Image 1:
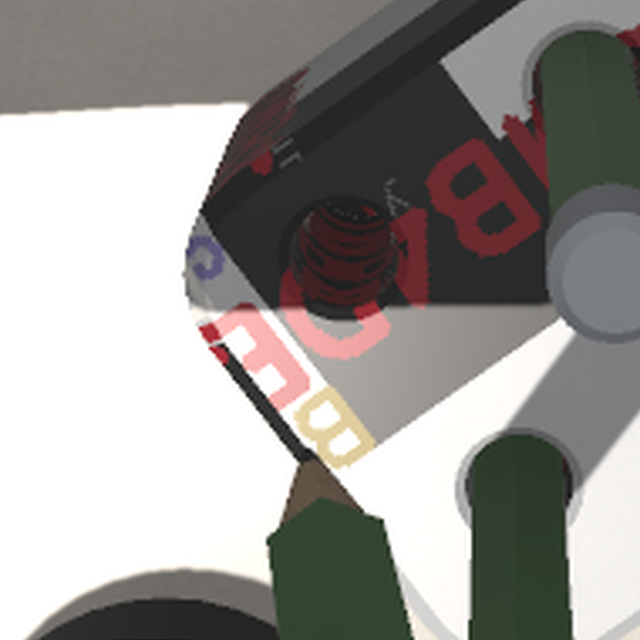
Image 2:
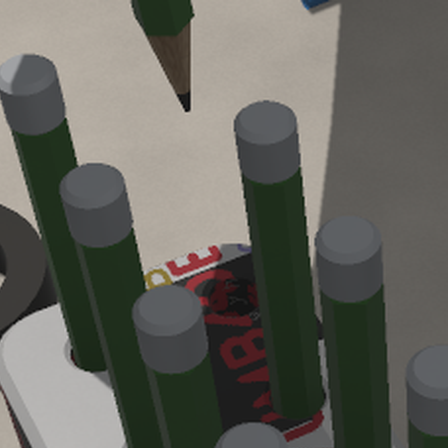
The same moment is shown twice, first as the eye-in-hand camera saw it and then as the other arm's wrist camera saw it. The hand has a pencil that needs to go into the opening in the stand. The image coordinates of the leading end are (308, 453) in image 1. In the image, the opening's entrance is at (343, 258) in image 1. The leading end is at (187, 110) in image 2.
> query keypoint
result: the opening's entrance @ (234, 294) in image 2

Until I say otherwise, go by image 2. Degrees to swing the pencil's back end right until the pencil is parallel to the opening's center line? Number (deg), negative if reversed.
3
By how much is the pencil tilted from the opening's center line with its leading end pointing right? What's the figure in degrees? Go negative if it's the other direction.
3
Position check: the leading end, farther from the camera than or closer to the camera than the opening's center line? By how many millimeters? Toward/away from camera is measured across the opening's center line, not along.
farther, 1.3 mm
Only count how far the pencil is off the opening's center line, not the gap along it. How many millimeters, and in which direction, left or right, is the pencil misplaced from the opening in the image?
2.8 mm, left
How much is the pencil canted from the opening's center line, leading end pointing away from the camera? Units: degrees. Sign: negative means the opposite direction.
7
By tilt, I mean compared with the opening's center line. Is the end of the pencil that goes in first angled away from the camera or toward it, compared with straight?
away
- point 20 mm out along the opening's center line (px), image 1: (329, 325)
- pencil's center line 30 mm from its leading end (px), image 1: (340, 617)
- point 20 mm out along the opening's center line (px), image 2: (221, 213)
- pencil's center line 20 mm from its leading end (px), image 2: (165, 18)
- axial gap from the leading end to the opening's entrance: 41.9 mm
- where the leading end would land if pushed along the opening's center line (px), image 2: (217, 291)
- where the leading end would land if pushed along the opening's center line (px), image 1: (340, 292)
